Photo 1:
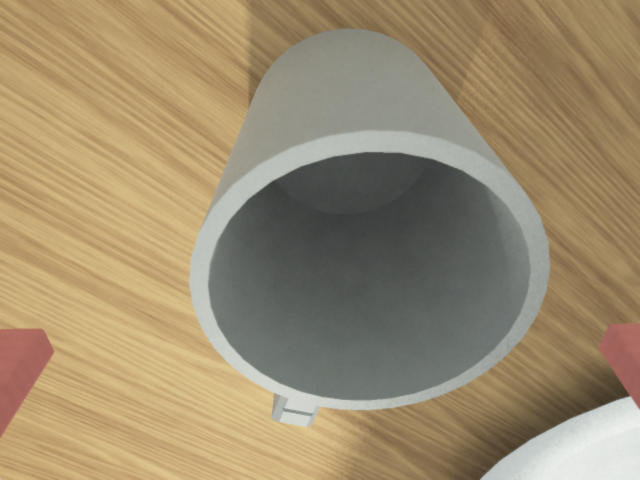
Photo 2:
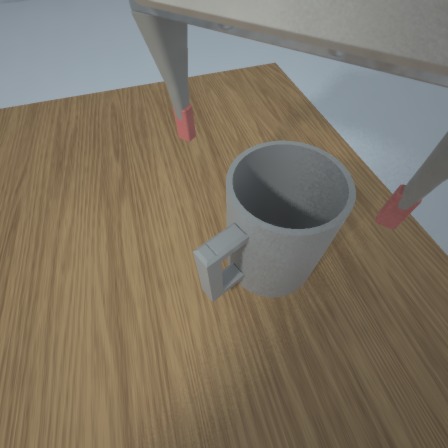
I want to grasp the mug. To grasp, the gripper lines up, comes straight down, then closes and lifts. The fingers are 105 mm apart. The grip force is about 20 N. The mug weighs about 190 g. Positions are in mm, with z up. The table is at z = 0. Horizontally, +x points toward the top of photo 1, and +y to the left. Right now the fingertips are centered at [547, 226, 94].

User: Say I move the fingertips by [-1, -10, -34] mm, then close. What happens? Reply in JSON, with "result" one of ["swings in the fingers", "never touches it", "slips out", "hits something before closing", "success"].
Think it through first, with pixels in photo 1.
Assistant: Open fingertips: [156, 243] and [572, 239]
Their height above the table: 60 mm
Way in: clear.
The fingers overlap it by 29 mm from their tips.
Width at the pads: 67 mm
Once gripped, the pads press on it head-on.
Weight: about 190 g
Center of mass: [345, 202], 4 mm horizontally from the middle of where it's gripped
The pads can hold that.
Answer: {"result": "success"}
